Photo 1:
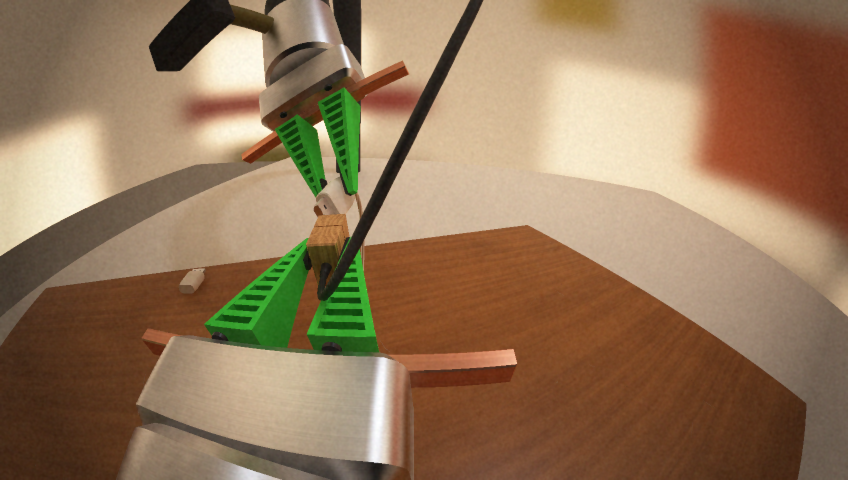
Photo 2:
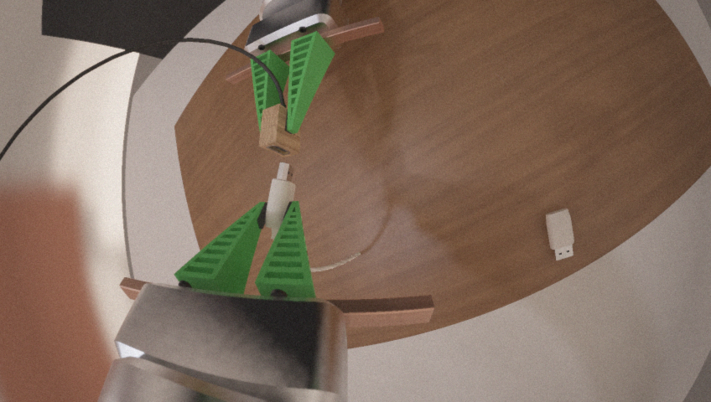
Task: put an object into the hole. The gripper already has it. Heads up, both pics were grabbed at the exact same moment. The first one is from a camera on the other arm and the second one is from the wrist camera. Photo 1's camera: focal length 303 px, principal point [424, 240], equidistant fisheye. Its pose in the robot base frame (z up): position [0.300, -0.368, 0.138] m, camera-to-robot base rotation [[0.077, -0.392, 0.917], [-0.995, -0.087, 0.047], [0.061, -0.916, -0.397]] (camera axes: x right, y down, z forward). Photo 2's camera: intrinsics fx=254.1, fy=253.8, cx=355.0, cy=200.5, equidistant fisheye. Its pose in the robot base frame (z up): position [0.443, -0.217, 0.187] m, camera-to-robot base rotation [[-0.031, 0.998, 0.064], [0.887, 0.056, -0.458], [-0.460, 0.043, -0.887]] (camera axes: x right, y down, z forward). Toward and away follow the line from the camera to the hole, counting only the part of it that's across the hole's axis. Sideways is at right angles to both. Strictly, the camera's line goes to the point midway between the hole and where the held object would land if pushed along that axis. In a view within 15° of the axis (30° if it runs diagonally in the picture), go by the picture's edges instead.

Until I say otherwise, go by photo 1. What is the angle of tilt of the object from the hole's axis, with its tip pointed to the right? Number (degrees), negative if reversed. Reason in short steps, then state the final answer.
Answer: Tip at [321, 217]
30 mm back along its center line: [342, 191]
If it were straight, that would be at [333, 192]
The difference has a component of 9.0 px to the right
At about 1.69 px/mm, that's 9.0 / 1.69 = 5.3 mm
Its back end leans asin(5.3 / 30) = 10° that way, so its tip points to the left
So: -10
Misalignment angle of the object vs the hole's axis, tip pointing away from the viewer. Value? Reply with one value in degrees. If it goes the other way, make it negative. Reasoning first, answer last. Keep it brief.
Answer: Tip at [321, 217]
30 mm back along its center line: [342, 191]
If it were straight, that would be at [333, 192]
The difference has a component of 4.5 px toward the viewer
At about 1.53 px/mm, that's 4.5 / 1.53 = 2.9 mm
Its back end leans asin(2.9 / 30) = 6° that way, so its tip points away from the viewer
So: 6
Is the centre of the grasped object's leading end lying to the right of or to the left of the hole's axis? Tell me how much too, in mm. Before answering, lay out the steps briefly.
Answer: Tip at [321, 217], hole at [336, 234]
Gap along the axis ≈ 11.6 mm
Pushed straight in, it lands at [316, 229]
Its miss has a component of 20.5 px to the left
Scale that way ≈ 2.1 px/mm
Offset = 20.5 / 2.1 = 9.8 mm
So: left, 9.8 mm
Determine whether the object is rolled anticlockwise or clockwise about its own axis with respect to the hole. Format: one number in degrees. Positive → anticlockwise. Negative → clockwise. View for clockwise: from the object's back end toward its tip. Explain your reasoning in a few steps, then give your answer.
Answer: Across its tip, its midline runs from [314, 206] to [328, 228]
Matched to the hole, that would run from [318, 205] to [324, 229]
So it's rolled about 23° clockwise
So: -23
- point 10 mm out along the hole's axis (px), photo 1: [339, 223]
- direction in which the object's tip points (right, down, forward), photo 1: [-0.14, 0.56, -0.82]
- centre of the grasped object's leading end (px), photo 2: [287, 165]
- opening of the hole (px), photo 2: [279, 150]
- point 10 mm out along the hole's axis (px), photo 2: [278, 166]
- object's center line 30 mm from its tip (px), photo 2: [277, 221]
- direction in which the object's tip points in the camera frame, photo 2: [0.16, -0.98, 0.09]
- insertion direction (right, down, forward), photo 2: [-0.02, -0.99, 0.16]
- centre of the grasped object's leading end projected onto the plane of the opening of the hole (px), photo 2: [289, 145]
